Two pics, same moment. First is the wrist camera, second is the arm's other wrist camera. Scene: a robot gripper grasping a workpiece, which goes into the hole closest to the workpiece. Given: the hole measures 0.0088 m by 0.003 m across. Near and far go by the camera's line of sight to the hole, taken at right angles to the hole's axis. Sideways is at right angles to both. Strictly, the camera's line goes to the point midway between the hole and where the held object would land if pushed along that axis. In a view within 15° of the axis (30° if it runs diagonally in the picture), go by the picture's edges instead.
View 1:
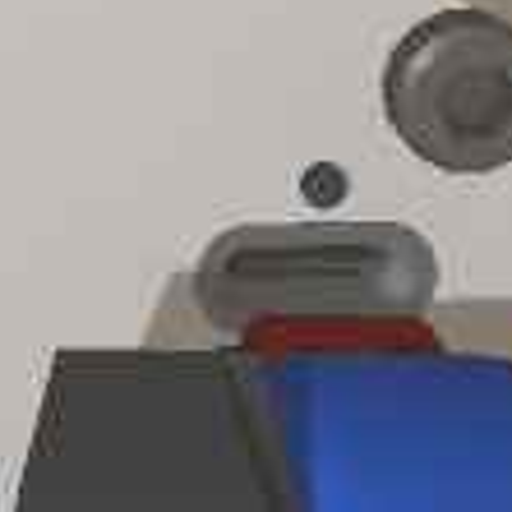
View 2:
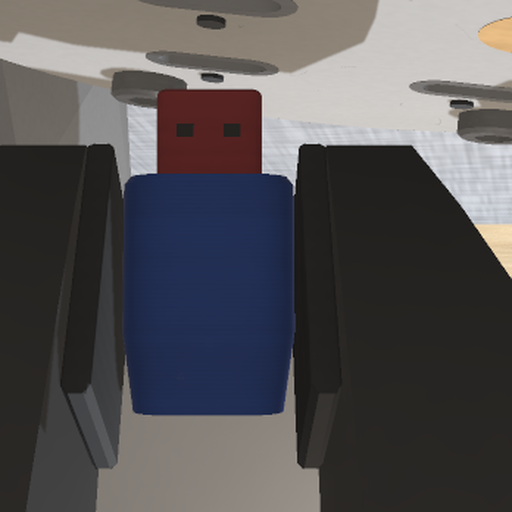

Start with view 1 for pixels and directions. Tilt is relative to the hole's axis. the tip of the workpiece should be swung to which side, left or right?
left

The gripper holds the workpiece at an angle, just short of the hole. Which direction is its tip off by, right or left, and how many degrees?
Right, 5 degrees

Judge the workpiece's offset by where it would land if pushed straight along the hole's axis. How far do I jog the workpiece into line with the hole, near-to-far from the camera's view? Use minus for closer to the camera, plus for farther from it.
-1.0 mm

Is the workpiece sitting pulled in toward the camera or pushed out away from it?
Pushed out away from the camera, 1.0 mm.

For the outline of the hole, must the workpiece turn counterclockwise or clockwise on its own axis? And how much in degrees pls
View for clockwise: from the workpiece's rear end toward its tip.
clockwise, 1°
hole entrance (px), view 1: (316, 278)
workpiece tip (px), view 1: (336, 339)
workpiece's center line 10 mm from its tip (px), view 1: (411, 472)
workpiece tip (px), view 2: (209, 91)
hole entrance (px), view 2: (212, 63)
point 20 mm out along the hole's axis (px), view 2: (185, 309)
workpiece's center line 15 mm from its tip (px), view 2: (208, 281)
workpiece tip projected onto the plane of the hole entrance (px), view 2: (212, 59)
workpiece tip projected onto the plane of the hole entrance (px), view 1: (313, 308)
